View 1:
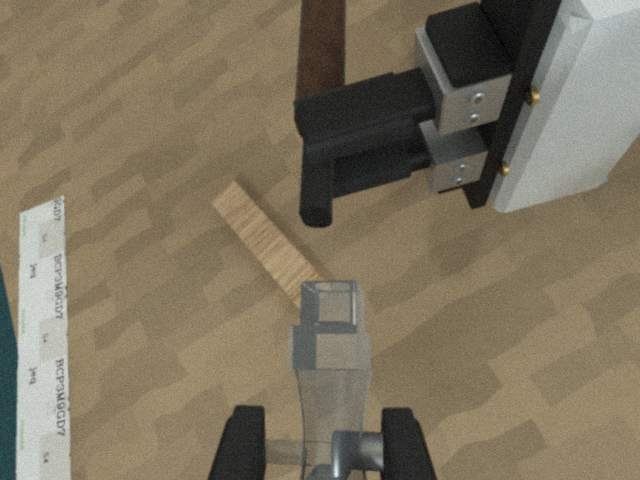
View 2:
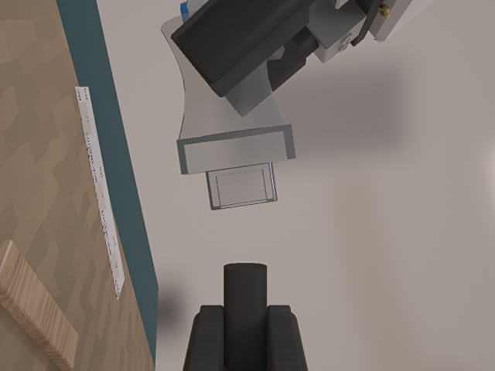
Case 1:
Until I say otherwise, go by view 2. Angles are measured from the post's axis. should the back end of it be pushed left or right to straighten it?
right
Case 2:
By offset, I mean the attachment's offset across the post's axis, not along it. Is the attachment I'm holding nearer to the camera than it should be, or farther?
It's nearer than it should be.
